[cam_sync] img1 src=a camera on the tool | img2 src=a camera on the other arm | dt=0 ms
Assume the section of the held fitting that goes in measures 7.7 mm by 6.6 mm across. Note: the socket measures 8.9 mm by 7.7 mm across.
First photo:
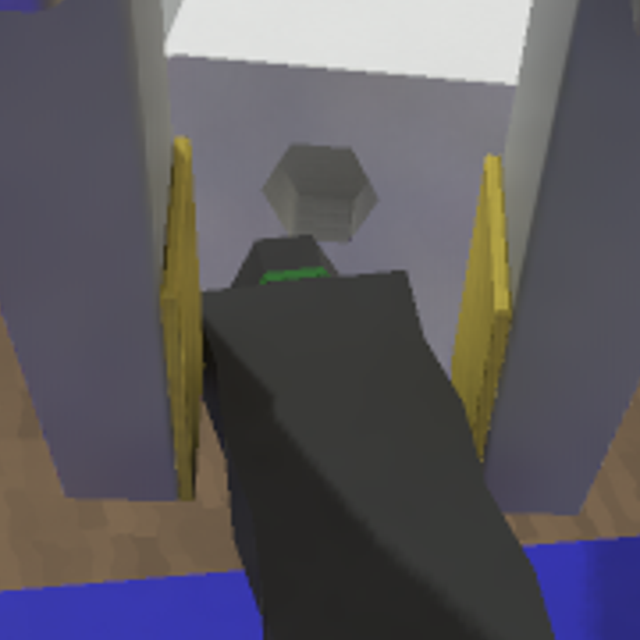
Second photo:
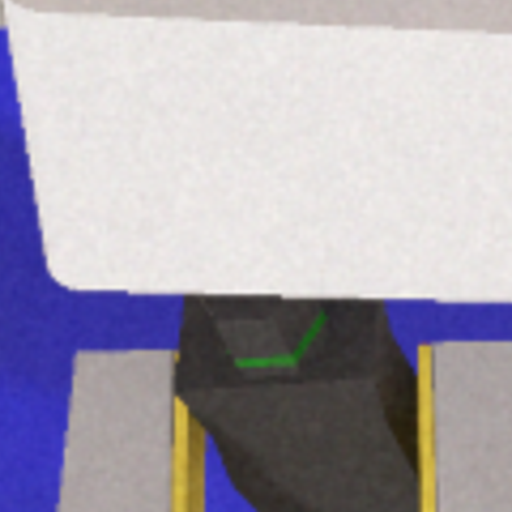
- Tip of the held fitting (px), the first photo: x=284, y=278
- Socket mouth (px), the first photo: x=320, y=194
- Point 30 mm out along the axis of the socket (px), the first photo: x=277, y=434
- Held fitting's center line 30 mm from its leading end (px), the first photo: x=377, y=570
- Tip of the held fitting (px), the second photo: x=248, y=278
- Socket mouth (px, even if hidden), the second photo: x=272, y=156
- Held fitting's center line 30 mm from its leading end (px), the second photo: x=351, y=481
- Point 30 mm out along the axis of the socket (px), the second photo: x=267, y=406
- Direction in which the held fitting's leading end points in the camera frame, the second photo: [-0.16, -0.56, -0.81]
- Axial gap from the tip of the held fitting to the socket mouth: 12.7 mm
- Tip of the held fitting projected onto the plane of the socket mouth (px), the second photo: x=248, y=159
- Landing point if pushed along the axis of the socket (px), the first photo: x=302, y=189
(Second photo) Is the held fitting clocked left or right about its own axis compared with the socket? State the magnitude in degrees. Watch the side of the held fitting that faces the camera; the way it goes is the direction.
Left, 3°
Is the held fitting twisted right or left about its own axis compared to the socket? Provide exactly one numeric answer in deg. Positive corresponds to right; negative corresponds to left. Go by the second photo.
-3
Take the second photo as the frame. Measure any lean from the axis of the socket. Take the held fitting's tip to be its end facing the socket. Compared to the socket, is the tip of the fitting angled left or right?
Left.
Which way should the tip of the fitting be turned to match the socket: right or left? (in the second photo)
Right
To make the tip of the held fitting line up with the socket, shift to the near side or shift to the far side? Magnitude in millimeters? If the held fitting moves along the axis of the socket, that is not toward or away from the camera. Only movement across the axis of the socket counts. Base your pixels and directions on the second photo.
Far side, 0.2 mm
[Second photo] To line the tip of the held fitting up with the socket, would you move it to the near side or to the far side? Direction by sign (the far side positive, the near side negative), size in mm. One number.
0.2
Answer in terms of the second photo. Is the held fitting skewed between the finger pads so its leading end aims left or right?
Left
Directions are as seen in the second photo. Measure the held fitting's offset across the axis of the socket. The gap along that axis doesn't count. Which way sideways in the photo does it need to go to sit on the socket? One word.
right
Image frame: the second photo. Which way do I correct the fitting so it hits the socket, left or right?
right
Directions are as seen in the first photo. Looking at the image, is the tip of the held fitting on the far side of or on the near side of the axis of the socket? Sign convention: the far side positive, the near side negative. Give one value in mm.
0.0
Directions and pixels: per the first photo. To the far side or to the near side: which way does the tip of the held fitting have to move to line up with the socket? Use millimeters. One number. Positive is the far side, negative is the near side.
0.0
